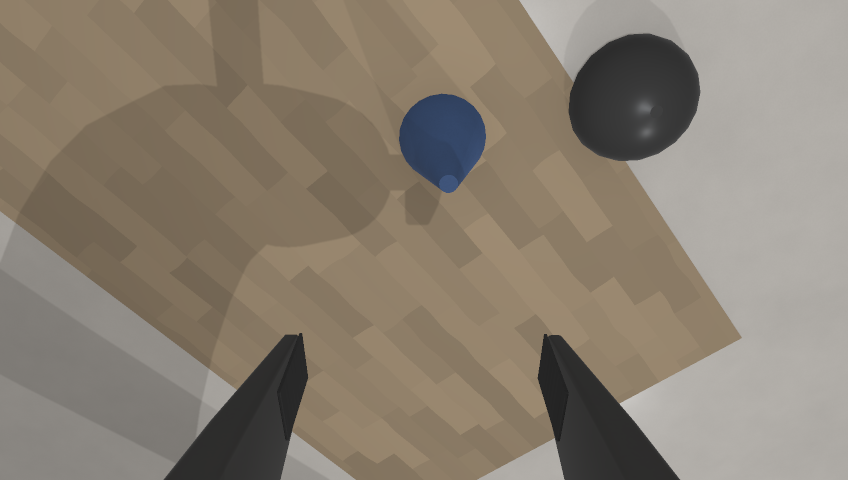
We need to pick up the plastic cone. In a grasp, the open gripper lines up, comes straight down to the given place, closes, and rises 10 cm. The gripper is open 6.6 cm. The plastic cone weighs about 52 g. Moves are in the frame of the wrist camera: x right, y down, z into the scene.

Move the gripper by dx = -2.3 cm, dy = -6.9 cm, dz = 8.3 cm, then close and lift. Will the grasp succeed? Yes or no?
No
